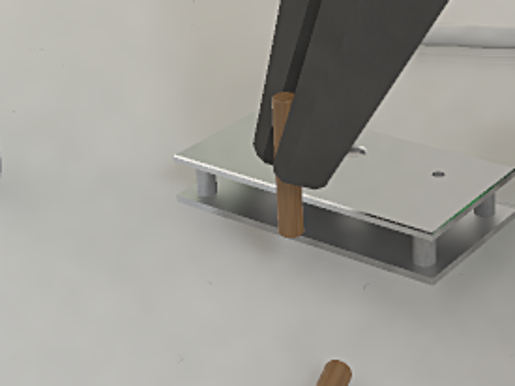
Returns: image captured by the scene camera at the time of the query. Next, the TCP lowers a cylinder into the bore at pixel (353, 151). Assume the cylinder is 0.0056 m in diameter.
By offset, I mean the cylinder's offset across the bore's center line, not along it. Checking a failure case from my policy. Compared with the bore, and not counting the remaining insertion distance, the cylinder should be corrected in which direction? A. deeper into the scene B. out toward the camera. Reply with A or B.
A
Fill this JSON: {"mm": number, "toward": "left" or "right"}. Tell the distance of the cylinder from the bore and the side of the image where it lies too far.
{"mm": 15.0, "toward": "left"}
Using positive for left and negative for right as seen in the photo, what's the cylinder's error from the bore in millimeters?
+15.0 mm
